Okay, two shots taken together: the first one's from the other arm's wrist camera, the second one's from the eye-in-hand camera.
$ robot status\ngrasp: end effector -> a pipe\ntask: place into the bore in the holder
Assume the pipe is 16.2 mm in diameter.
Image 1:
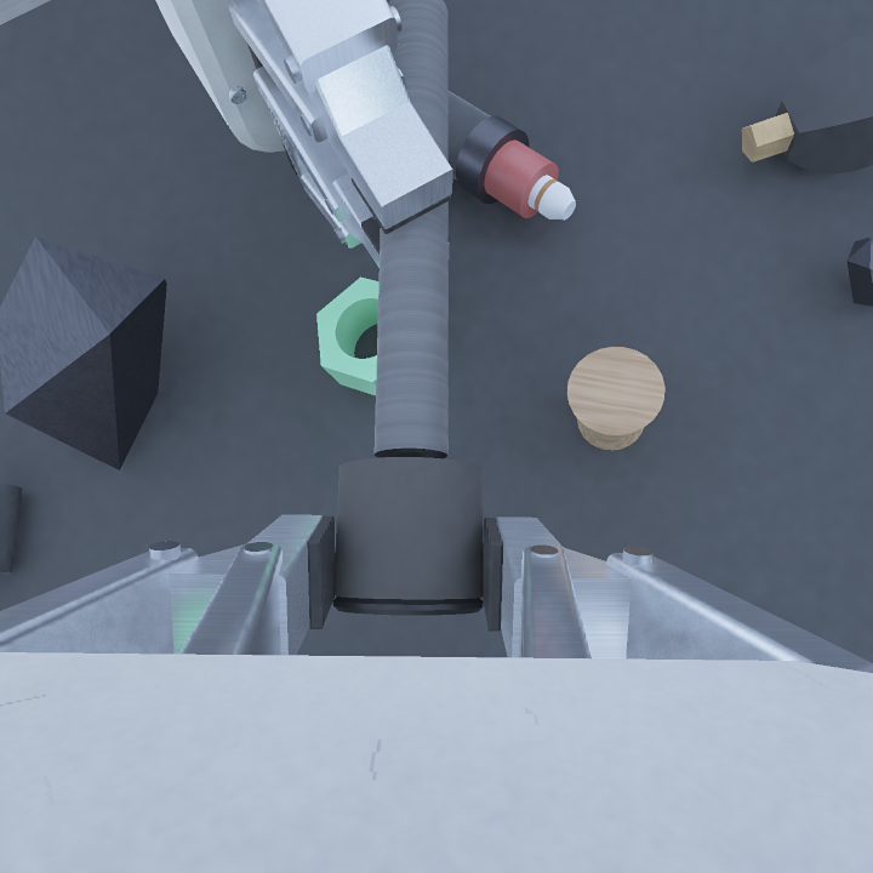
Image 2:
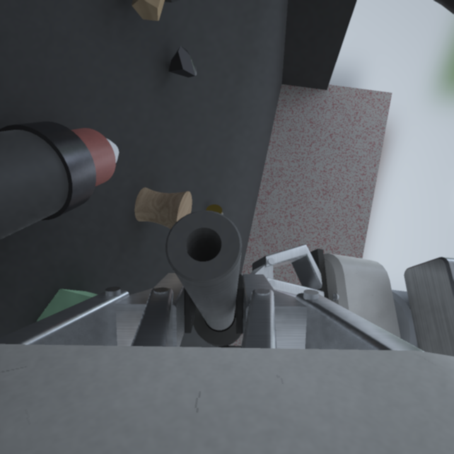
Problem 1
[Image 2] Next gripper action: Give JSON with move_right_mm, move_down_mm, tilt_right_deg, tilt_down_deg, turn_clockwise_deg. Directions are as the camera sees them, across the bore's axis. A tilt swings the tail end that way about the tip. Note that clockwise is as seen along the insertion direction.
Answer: {"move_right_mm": 0.0, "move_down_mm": -0.1, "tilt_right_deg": 0, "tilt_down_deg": 0, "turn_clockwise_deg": 0}
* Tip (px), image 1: [410, 455]
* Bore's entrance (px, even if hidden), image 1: [411, 469]
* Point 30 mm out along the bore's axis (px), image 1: [413, 341]
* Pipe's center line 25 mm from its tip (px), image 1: [412, 348]
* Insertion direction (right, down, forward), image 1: [-0.01, 0.98, -0.21]
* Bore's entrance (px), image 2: [219, 315]
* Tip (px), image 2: [219, 314]
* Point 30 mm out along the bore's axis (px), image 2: [218, 307]
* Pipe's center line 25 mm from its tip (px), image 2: [218, 308]
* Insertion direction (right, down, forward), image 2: [0.00, 0.39, 0.92]
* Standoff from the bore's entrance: 3.2 mm
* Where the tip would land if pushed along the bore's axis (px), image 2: [219, 315]
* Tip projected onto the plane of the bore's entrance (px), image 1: [410, 469]
